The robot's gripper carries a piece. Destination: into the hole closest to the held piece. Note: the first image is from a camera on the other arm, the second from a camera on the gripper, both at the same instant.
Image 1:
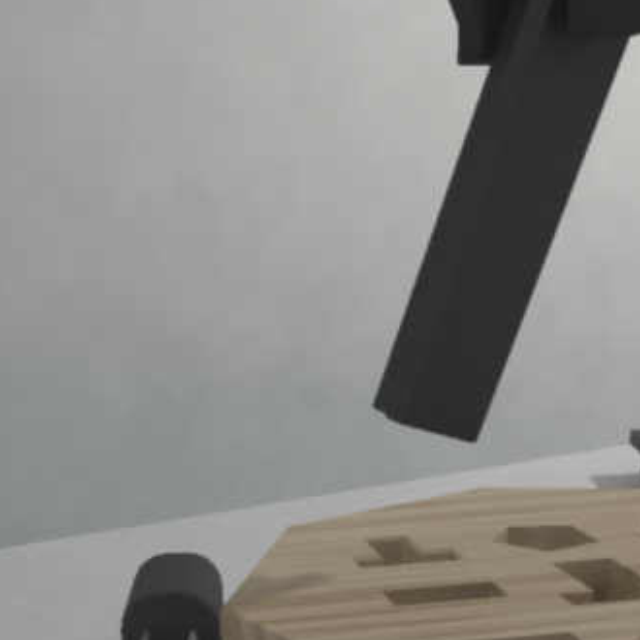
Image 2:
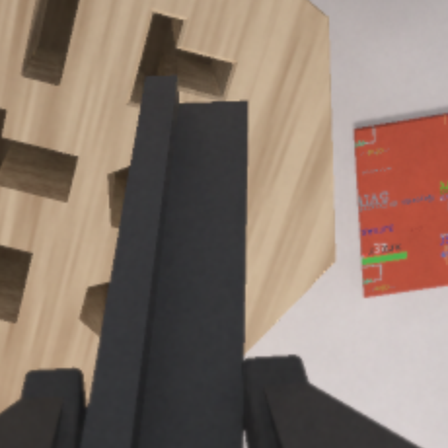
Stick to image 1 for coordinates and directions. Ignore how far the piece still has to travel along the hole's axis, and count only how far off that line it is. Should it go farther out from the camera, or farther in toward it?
Farther in toward the camera, 3.9 mm.
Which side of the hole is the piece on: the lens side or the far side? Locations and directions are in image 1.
the far side
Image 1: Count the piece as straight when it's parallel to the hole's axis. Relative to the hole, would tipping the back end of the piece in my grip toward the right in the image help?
No
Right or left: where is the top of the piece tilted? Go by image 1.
right
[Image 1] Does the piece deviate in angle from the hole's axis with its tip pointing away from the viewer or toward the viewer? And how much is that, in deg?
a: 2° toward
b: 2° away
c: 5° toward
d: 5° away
c
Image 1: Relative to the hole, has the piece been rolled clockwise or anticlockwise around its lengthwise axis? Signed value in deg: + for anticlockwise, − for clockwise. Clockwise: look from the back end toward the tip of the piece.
19
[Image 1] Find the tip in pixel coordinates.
[410, 423]
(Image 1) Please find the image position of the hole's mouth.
[397, 549]
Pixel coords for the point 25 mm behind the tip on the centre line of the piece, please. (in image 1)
[449, 314]
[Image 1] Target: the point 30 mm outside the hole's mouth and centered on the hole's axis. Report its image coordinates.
[398, 422]
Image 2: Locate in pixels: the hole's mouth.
[184, 69]
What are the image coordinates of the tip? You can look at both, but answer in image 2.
[198, 116]
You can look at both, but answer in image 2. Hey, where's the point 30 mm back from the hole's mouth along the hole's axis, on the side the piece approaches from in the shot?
[190, 98]
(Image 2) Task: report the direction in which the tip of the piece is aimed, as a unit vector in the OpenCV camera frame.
[0.13, -0.71, 0.69]
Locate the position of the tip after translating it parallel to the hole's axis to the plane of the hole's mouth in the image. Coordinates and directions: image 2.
[191, 86]
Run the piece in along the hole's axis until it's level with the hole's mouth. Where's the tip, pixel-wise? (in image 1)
[409, 545]
